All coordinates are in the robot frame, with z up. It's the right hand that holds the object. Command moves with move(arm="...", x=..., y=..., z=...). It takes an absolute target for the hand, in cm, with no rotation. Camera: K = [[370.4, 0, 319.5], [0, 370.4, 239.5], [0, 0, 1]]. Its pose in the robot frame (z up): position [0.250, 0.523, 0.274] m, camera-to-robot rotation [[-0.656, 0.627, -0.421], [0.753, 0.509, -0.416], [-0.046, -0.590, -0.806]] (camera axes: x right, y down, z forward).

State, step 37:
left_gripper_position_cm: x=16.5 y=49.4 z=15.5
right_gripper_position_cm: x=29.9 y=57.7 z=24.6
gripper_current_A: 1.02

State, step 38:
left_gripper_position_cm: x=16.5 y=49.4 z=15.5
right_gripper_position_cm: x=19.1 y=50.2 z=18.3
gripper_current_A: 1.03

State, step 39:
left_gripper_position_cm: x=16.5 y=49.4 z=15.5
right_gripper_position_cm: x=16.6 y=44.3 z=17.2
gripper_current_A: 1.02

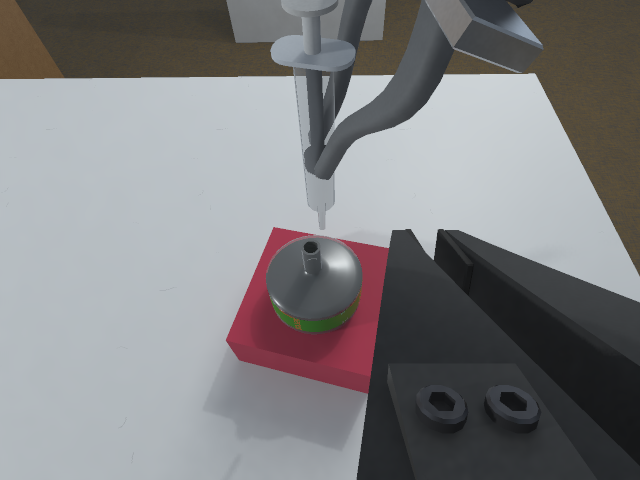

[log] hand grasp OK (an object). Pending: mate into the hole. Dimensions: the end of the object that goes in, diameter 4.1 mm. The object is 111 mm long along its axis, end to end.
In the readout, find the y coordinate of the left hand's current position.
49.4
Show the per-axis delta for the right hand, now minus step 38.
x=-2.5 y=-5.9 z=-1.1
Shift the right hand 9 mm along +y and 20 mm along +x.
move(arm="right", x=18.6, y=45.2, z=17.2)
